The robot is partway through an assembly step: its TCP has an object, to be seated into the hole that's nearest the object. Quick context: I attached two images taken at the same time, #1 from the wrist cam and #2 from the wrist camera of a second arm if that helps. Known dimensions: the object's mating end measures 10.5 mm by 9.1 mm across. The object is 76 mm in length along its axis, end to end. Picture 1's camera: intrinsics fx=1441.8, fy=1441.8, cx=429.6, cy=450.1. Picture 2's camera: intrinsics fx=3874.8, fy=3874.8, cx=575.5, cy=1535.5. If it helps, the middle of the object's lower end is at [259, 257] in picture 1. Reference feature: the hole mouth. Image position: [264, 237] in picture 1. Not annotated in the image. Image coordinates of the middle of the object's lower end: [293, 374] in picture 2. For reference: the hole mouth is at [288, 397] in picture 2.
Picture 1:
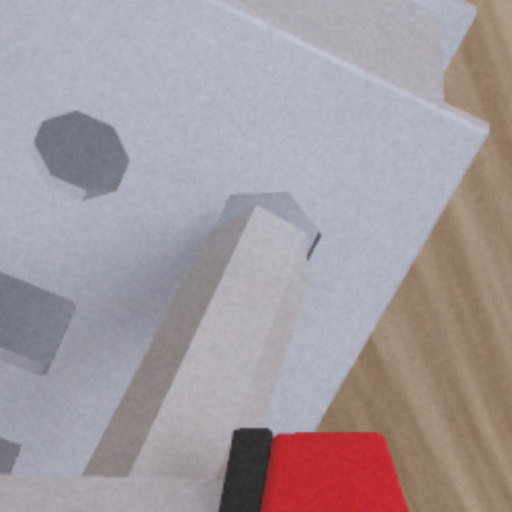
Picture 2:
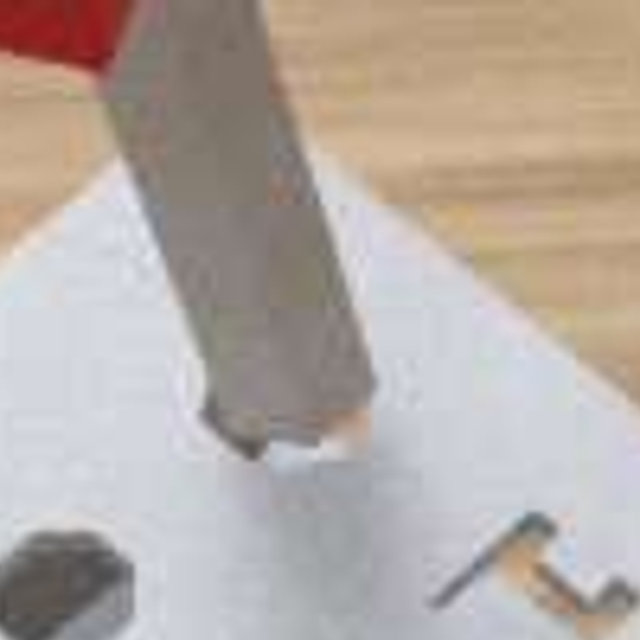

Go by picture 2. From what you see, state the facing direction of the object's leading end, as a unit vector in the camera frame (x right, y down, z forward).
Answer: [0.13, 0.30, 0.95]
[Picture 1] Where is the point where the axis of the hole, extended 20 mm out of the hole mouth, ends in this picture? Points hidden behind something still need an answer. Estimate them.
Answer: [246, 352]
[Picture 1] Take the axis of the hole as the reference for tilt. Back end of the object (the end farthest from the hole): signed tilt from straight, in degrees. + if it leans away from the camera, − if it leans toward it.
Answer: -7°
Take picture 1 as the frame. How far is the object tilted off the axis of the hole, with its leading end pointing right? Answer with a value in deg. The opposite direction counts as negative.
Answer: 6
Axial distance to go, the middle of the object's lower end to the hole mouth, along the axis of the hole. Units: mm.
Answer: 2.8 mm
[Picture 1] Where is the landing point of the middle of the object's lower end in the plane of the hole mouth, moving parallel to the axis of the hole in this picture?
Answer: [262, 243]
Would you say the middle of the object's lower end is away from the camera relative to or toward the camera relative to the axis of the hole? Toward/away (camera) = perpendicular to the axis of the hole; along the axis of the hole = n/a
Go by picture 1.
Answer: Away
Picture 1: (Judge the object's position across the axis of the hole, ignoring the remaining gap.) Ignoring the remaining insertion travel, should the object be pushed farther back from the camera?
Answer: No.
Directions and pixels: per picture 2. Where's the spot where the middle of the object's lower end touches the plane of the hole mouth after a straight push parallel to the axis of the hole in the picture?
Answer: [296, 403]
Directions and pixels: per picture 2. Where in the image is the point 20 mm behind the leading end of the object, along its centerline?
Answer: [217, 157]
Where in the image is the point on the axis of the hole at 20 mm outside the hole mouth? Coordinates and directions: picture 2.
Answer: [268, 173]
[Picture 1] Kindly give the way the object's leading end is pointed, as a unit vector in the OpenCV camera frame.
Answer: [0.06, -0.49, 0.87]
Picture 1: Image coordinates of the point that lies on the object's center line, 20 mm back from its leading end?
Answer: [221, 348]
